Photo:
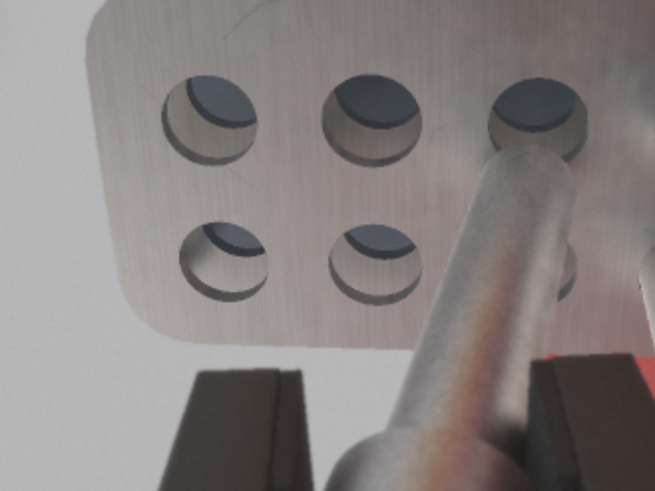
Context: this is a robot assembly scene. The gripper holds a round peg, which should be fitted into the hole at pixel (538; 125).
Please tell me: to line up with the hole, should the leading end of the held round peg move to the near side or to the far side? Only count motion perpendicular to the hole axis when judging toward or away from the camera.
Near side

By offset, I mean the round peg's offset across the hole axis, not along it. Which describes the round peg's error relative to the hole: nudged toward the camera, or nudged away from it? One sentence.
It's nudged away from the camera.

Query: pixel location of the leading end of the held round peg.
x=527, y=188

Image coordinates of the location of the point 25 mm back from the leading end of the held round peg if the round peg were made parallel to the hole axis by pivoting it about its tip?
x=533, y=269

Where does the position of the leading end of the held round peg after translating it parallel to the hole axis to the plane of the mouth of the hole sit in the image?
x=527, y=180

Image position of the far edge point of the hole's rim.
x=543, y=171

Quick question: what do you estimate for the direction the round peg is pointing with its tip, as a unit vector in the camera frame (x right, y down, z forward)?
[0.20, -0.54, 0.82]

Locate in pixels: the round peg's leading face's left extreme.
x=479, y=190

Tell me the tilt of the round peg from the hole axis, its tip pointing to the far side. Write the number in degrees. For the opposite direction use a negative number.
1.2

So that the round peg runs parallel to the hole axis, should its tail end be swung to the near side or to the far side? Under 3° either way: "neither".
neither

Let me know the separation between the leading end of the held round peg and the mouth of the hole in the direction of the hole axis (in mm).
3.1

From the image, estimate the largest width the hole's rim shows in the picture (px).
102

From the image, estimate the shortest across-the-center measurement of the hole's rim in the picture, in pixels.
93

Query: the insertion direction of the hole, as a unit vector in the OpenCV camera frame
[0.05, -0.55, 0.83]
